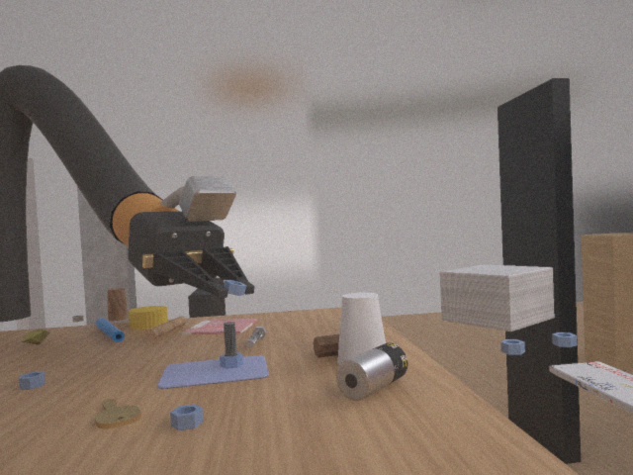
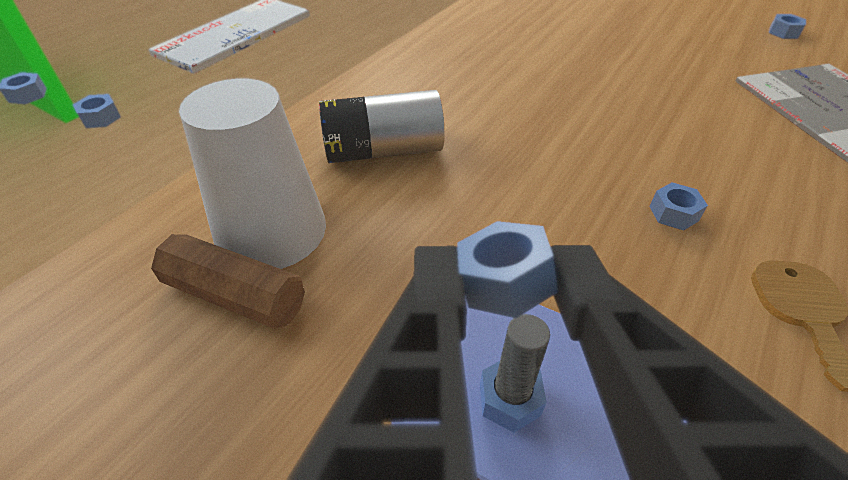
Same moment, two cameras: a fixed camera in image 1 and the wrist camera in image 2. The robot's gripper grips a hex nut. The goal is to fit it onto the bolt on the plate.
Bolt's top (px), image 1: x=229, y=322
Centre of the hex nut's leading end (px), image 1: x=233, y=292
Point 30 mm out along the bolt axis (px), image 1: x=227, y=286
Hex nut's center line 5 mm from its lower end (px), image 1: x=234, y=286
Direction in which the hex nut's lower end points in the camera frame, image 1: [-0.28, 0.96, 0.04]
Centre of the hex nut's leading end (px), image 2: x=509, y=285
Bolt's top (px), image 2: x=529, y=330
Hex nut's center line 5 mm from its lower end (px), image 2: x=505, y=264
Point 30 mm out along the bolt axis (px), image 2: x=554, y=240
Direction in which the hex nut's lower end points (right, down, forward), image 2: [0.24, 0.81, 0.54]
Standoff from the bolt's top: 23.1 mm
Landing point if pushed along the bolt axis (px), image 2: x=496, y=350
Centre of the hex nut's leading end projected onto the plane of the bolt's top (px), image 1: x=234, y=320
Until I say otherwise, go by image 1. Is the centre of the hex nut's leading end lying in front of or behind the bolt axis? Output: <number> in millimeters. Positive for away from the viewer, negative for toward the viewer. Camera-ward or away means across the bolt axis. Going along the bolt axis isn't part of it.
+8.2
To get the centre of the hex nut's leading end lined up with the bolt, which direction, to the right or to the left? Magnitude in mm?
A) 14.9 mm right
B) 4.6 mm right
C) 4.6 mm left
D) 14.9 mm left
C
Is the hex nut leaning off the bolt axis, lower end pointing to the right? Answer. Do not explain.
No
